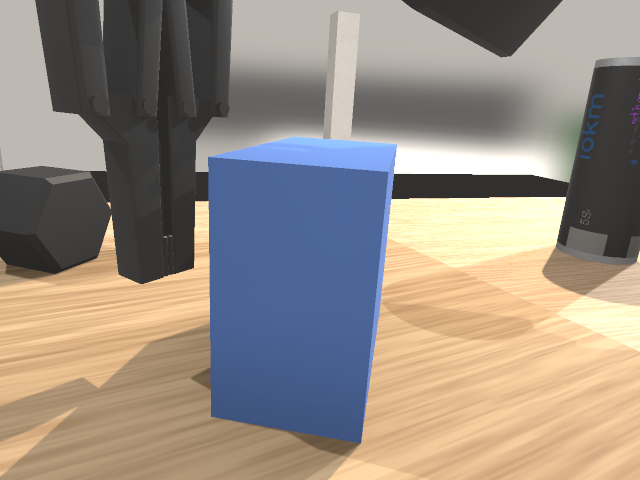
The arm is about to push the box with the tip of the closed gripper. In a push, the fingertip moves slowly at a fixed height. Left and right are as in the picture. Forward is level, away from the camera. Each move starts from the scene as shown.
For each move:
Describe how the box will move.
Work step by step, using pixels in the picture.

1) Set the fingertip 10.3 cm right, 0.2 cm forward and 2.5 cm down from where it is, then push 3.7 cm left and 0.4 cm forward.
Center of mass: (320, 256)
Path: (440, 347) to (340, 336)
Looking along the push, its line passes 0.7 cm left of the center of mass.
Pushing on the left turns it clockwise.
Answer: It slides, and turns clockwise by about 25° (seen from above).

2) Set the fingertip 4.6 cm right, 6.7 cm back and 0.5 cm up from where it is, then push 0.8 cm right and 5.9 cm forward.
Center of mass: (320, 256)
Path: (270, 375) to (312, 274)
The line of the push goes through the center of mass.
That leaves almost no lever to turn it.
Answer: It slides along with almost no turn.

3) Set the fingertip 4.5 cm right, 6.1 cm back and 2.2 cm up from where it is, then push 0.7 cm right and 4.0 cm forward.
Center of mass: (320, 256)
Path: (270, 286) to (310, 234)
Looking along the push, its line passes 0.2 cm right of the center of mass.
That leaves almost no lever to turn it.
Answer: It slides along with almost no turn.

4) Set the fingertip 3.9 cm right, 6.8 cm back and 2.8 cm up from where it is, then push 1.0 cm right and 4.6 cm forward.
Center of mass: (320, 256)
Path: (233, 268) to (297, 214)
The line of the push goes through the center of mass.
That leaves almost no lever to turn it.
Answer: It slides along with almost no turn.
